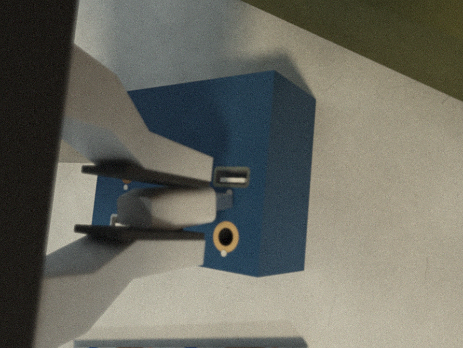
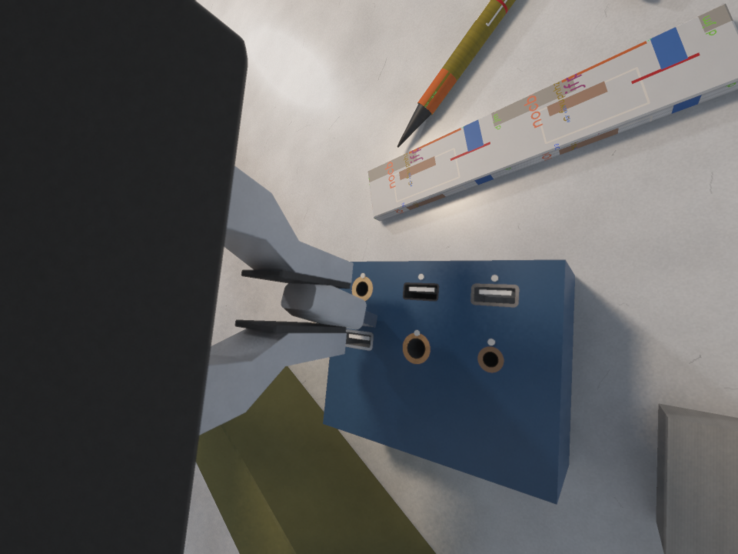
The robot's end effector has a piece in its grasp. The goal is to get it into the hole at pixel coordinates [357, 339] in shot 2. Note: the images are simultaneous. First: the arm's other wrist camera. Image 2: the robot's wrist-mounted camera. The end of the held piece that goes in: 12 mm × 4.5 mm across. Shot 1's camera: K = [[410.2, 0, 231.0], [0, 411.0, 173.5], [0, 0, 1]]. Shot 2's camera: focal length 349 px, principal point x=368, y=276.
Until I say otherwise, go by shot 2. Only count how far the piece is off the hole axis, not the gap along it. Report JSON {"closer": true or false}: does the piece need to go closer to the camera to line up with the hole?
{"closer": false}

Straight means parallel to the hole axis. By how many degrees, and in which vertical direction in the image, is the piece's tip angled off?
9° down

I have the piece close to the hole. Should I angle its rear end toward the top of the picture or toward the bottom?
Bottom

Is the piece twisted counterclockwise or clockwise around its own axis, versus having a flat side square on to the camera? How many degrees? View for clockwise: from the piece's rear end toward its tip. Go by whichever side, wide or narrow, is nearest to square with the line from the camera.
Counterclockwise, 11°

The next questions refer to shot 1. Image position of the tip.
x=217, y=199

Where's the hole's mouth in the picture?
x=231, y=176

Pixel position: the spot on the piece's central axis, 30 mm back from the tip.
x=149, y=209

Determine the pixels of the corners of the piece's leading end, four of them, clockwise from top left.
x=203, y=191, x=232, y=193, x=232, y=207, x=203, y=205

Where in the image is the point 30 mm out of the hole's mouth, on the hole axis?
x=167, y=162

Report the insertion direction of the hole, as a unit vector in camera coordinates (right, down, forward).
[0.56, 0.13, 0.82]

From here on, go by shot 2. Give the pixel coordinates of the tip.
x=363, y=319

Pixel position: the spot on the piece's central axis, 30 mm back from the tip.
x=309, y=300

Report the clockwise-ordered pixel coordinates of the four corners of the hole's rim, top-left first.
x=345, y=331, x=371, y=335, x=370, y=348, x=344, y=343

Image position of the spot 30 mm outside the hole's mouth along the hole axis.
x=300, y=341

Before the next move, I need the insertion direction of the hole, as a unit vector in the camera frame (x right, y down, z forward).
[0.56, 0.13, 0.82]

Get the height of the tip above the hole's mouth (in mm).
1.8 mm

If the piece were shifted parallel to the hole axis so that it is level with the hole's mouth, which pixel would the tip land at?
x=366, y=320

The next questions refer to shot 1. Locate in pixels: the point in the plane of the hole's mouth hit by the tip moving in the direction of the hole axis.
x=220, y=200
